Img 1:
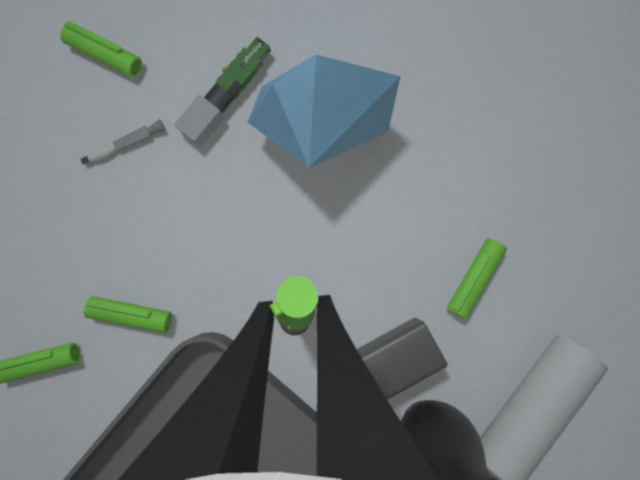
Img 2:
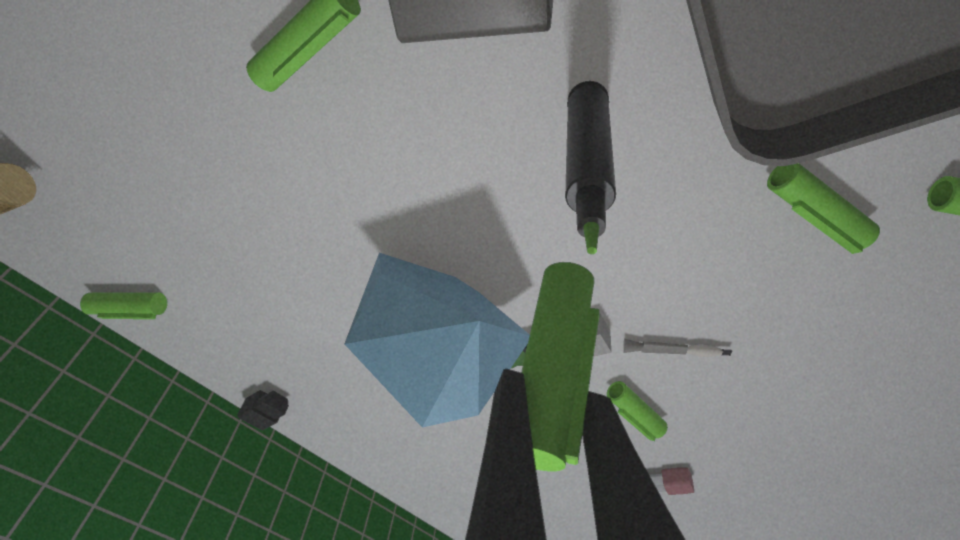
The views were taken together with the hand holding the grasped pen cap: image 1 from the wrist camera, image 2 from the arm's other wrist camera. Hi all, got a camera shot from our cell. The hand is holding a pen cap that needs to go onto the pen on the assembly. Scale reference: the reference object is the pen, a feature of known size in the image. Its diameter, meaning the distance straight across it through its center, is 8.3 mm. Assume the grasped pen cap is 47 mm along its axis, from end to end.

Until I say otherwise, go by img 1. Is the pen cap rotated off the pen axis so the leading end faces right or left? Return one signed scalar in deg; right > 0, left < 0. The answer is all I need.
-3
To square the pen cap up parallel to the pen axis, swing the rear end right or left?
Left
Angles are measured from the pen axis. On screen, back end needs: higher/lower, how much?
Lower, 11°
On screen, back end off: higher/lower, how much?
Higher, 11°
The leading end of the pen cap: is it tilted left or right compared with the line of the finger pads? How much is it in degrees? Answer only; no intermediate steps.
4° left
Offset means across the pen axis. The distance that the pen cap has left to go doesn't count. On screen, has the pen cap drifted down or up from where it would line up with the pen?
Up
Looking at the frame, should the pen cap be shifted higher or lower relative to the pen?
Lower
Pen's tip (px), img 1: (290,325)
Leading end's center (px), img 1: (298,313)
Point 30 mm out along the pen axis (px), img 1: (284,334)
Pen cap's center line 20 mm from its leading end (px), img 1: (297,307)
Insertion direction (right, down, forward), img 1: [0.02, 0.07, 1.00]
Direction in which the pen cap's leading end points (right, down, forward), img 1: [-0.04, 0.26, 0.96]
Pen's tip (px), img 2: (591,250)
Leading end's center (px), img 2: (568,277)
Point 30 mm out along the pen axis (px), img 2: (594,344)
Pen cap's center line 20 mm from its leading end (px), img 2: (555,345)
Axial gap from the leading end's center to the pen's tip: 6 mm
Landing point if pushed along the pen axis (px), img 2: (569,259)
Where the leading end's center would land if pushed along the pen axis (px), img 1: (299,312)
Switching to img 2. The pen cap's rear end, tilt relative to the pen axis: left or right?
Left
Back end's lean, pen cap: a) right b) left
b
